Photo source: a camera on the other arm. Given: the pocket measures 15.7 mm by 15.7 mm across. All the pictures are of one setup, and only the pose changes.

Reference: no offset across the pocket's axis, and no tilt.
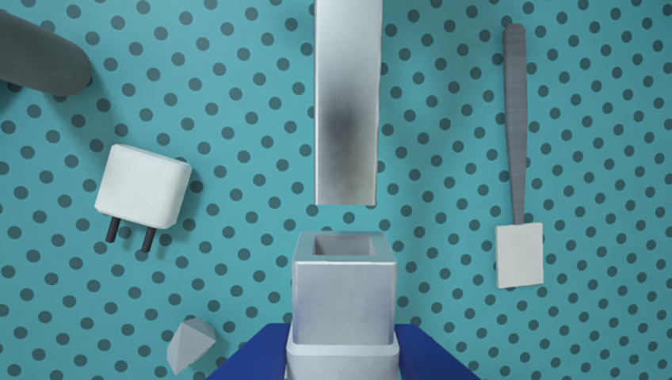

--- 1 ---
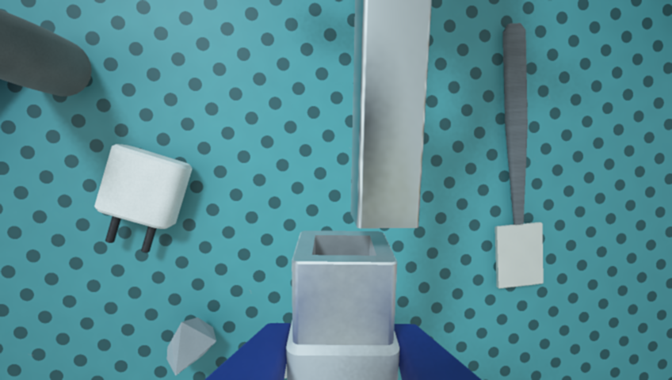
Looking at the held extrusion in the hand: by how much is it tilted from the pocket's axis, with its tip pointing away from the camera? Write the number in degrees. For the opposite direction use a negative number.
0.0
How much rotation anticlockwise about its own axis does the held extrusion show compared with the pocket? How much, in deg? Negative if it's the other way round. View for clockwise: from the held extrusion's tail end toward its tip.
+3.7
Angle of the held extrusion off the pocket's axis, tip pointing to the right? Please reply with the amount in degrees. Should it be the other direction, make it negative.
0.0
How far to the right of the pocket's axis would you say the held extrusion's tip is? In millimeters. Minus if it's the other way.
+10.0
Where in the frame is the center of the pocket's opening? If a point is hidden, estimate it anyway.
(343, 244)
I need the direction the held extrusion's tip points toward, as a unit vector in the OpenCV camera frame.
[-0.01, 0.98, 0.18]
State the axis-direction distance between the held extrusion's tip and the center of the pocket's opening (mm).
7.3 mm

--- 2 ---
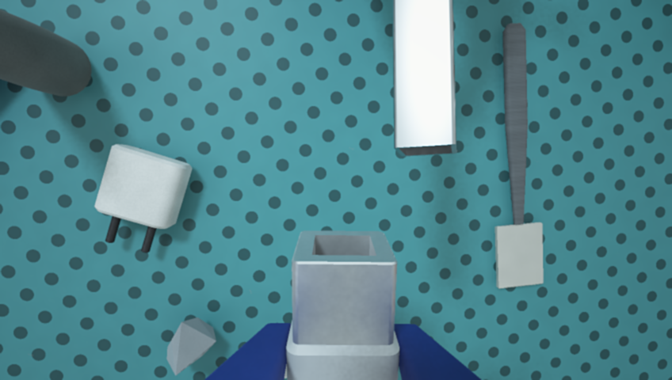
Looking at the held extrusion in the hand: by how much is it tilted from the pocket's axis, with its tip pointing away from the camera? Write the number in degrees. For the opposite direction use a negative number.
-14.0
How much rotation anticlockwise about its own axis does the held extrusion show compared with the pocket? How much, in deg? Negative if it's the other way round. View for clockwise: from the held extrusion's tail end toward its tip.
-19.9
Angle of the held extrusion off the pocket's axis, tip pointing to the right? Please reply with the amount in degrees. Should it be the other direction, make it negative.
+2.8
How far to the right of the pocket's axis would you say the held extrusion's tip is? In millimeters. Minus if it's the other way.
+20.8
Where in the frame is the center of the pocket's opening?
(343, 244)
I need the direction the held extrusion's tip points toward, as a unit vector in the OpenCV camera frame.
[0.00, 1.00, -0.06]
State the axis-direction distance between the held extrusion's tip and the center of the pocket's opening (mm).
24.6 mm

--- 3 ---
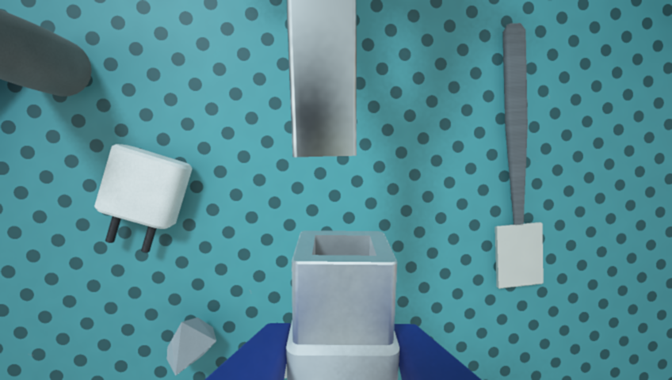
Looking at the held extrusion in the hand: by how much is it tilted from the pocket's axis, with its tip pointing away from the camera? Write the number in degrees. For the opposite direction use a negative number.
+1.4
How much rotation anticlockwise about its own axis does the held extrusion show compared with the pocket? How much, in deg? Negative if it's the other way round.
+5.8
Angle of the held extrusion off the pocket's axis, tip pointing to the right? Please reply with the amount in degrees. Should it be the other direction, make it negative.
+1.6
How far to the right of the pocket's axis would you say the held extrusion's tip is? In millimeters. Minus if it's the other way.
-5.5
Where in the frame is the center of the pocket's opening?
(343, 244)
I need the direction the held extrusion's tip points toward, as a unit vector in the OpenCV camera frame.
[0.01, 0.98, 0.21]
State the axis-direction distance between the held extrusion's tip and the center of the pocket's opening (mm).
24.1 mm

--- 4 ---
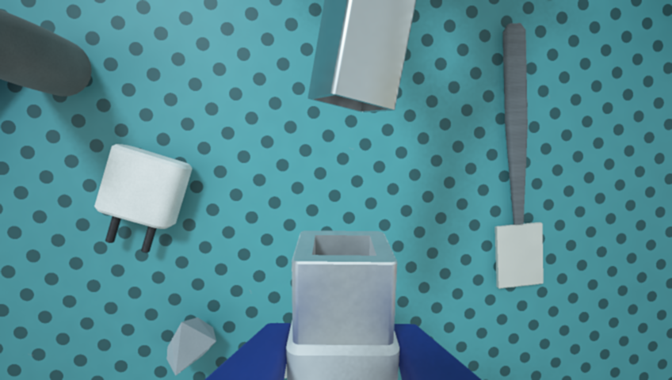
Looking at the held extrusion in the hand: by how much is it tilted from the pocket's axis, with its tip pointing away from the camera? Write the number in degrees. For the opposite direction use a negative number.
-4.9
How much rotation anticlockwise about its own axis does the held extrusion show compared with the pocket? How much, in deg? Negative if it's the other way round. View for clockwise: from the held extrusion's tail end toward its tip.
+23.6
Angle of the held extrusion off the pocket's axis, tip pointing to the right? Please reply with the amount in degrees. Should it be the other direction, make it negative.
-9.5
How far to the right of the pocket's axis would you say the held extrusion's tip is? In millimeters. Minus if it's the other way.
+0.9
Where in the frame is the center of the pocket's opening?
(343, 244)
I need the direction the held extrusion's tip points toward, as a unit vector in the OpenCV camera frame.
[-0.18, 0.98, 0.10]
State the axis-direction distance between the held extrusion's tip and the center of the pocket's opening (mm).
35.6 mm

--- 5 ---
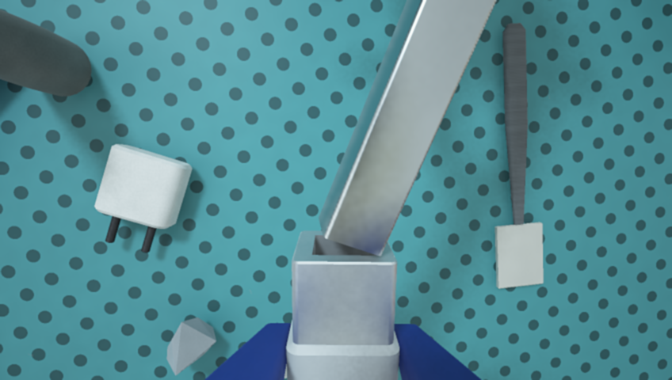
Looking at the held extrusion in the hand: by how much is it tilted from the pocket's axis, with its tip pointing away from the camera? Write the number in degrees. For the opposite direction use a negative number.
0.0
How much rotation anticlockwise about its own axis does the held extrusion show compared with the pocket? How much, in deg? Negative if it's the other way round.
+7.9
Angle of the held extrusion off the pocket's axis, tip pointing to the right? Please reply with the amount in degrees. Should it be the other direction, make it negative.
-21.2
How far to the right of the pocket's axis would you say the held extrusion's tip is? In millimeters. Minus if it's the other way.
+1.2
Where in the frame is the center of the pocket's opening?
(343, 244)
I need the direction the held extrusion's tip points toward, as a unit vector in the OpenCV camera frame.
[-0.37, 0.91, 0.18]
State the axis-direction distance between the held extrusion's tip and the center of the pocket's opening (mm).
3.6 mm
